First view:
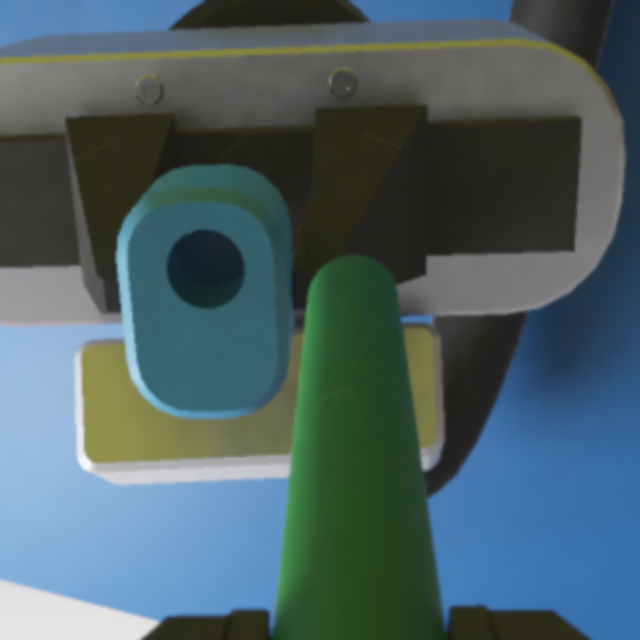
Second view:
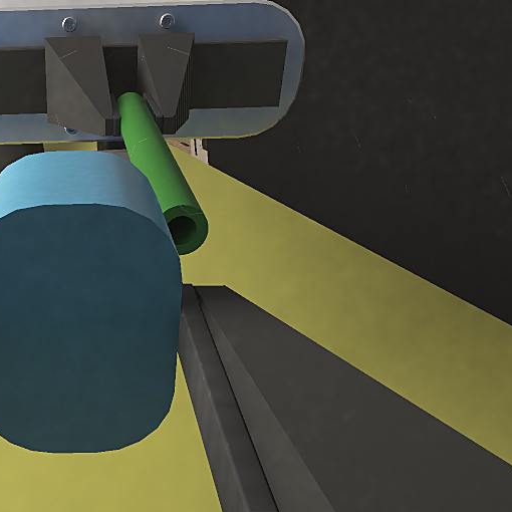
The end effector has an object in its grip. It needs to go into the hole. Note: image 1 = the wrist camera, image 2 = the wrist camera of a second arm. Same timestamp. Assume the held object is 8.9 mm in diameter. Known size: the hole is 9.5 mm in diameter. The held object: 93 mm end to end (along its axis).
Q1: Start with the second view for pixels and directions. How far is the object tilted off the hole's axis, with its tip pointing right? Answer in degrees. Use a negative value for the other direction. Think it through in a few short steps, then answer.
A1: Tip at (181, 230)
50 mm back along its center line: (146, 147)
If it were straight, that would be at (146, 147)
The difference has a component of 0.0 px right
At about 4.35 px/mm, that's 0.0 / 4.35 = 0.0 mm
Its tail end leans asin(0.0 / 50) = 0° that way
Answer: 0
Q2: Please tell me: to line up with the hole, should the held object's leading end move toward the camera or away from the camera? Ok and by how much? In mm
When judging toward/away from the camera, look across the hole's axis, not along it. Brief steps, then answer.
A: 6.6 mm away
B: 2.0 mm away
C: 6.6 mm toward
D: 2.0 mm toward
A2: Tip at (181, 230), hole at (77, 297)
Gap along the axis ≈ 27.0 mm
Pushed straight in, it lands at (215, 313)
Its miss has a component of 45.4 px away from the camera
Scale that way ≈ 6.85 px/mm
Offset = 45.4 / 6.85 = 6.6 mm
Answer: C
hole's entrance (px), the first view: (205, 269)
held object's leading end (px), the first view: (353, 300)
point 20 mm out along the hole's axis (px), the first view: (187, 313)
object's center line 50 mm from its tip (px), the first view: (356, 497)
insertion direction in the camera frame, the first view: [0.03, -0.46, 0.89]
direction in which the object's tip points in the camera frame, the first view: [0.03, -0.46, 0.89]
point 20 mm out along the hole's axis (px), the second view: (74, 234)
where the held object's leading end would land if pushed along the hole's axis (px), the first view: (352, 242)
